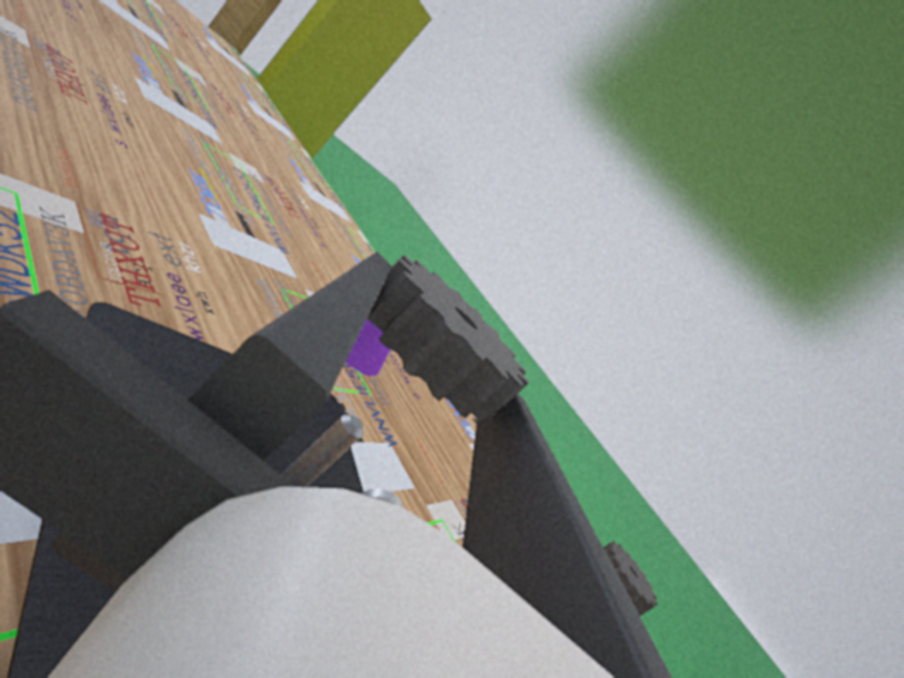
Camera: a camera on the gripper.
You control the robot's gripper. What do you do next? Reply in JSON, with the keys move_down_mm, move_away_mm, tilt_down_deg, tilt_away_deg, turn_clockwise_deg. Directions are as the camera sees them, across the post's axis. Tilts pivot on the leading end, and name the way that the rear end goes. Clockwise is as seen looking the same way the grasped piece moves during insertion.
{"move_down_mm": 0.0, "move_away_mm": 0.1, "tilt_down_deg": 2, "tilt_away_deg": -1, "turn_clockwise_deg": 0}

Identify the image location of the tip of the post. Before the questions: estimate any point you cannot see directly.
(356, 422)

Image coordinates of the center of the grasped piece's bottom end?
(429, 354)

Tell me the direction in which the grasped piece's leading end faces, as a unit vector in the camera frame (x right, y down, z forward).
[-0.69, 0.68, 0.22]

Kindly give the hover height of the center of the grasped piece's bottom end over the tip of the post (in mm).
35.6

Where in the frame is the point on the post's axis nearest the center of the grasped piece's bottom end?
(429, 354)

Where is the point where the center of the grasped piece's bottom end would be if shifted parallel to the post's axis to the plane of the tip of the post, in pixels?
(356, 422)
